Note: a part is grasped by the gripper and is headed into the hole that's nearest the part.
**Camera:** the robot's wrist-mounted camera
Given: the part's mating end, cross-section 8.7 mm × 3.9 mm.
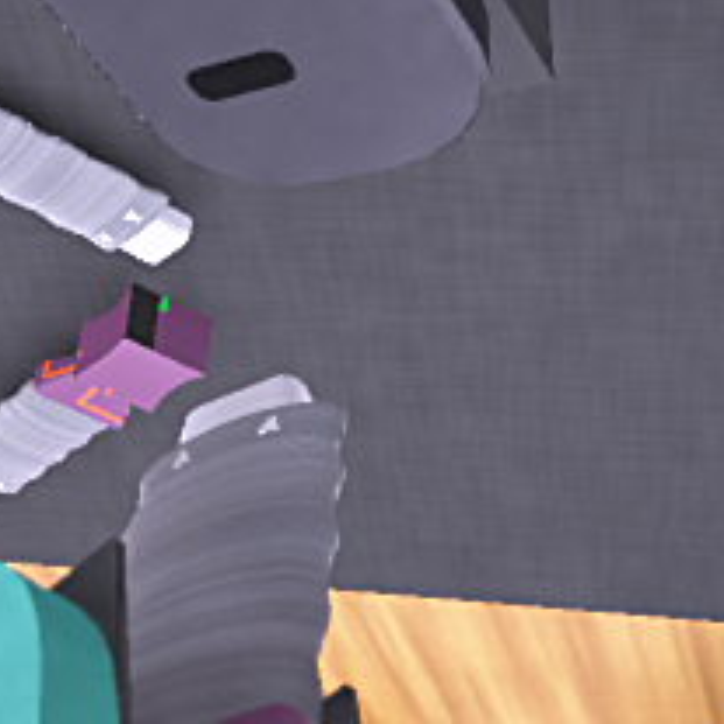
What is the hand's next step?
Swing the part's back end 4 degrees right and 36 degrees farther from the camera, pivoting on its tip. Move the part 3.3 mm left. Then guide it straight in.
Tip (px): (250, 416)
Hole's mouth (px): (240, 76)
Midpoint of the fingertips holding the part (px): (110, 709)
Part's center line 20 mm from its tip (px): (215, 577)
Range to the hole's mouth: 13.0 cm
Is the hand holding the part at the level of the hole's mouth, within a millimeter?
No
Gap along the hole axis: 29.4 mm
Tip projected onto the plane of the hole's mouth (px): (281, 77)
